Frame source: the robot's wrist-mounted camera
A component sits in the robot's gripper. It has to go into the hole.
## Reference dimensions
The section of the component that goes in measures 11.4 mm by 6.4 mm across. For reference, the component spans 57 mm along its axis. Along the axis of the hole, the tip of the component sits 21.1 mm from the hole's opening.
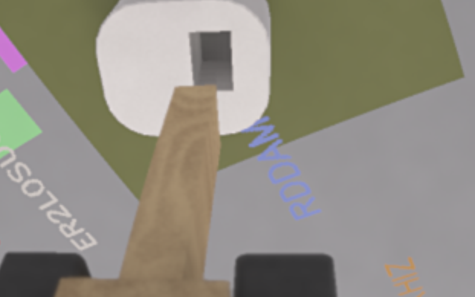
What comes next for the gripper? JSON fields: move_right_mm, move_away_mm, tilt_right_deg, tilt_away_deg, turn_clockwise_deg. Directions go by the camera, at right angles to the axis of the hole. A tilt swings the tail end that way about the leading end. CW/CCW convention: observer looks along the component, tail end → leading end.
{"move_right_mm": 0.1, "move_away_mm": 0.4, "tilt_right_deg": 0, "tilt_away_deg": 0, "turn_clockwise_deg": 0}
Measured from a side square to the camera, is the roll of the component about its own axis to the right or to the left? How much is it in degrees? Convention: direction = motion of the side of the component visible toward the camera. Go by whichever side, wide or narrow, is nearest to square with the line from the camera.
15 degrees left
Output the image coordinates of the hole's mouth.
[211, 62]
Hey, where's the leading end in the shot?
[198, 117]
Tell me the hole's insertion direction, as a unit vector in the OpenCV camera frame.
[0.00, -0.70, 0.72]
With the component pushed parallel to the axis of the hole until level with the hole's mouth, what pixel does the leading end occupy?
[211, 60]
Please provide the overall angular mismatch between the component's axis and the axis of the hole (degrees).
0
